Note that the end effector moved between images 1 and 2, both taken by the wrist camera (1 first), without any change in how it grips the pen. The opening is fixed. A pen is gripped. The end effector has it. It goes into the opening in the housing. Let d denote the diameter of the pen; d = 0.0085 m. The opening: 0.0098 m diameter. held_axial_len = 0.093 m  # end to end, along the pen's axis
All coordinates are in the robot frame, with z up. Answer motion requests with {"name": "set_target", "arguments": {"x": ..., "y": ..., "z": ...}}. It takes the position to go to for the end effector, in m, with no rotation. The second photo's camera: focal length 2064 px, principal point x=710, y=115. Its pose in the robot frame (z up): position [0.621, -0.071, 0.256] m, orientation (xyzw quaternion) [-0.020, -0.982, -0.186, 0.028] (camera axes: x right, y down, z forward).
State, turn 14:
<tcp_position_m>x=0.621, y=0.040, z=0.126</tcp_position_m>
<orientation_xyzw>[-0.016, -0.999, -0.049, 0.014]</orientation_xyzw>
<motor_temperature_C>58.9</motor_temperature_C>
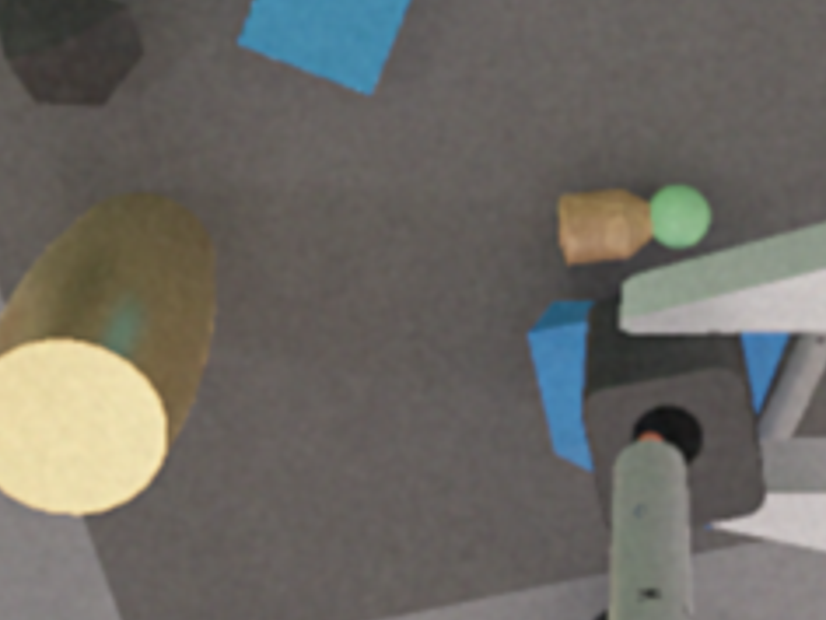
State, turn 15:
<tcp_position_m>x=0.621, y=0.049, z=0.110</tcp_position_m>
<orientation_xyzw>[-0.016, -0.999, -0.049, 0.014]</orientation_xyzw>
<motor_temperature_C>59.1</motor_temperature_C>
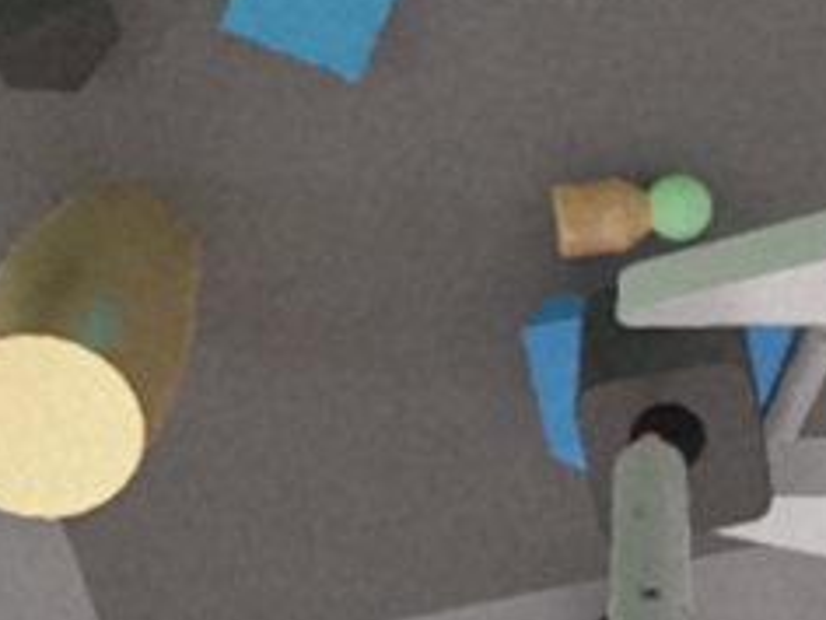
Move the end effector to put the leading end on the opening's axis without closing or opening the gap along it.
{"name": "set_target", "arguments": {"x": 0.619, "y": 0.051, "z": 0.110}}
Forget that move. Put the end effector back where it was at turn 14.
{"name": "set_target", "arguments": {"x": 0.621, "y": 0.040, "z": 0.126}}
